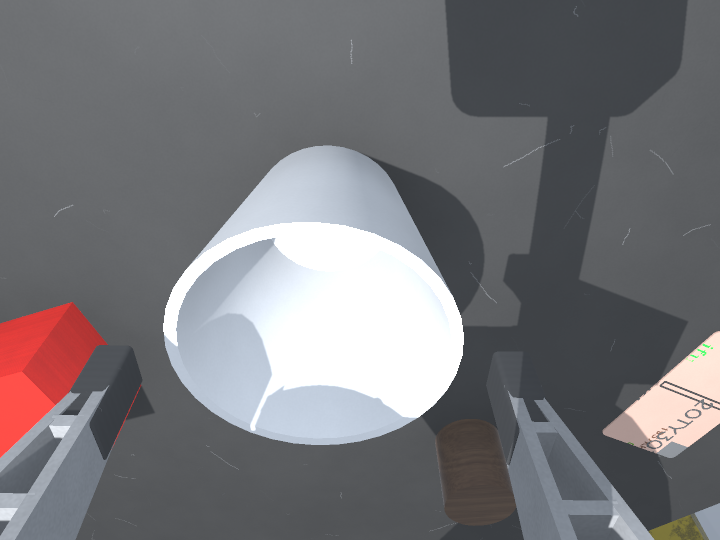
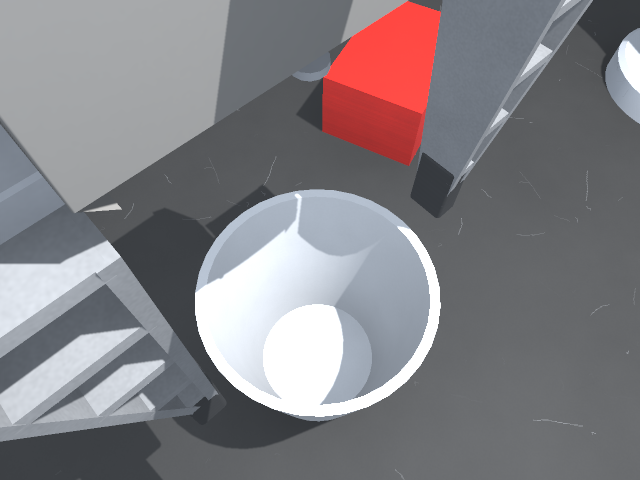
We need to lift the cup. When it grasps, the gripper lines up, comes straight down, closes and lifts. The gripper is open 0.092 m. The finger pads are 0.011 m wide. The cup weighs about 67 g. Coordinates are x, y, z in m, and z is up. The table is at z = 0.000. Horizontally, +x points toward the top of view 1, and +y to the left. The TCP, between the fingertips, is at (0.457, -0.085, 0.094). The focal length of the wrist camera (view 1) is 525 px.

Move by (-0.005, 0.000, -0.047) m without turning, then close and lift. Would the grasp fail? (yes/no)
no

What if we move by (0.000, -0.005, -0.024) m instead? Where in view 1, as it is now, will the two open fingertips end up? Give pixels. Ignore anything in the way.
(182, 306) and (488, 311)

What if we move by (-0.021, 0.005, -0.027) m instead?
(166, 351) and (446, 355)

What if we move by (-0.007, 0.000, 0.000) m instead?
(144, 382) and (485, 387)
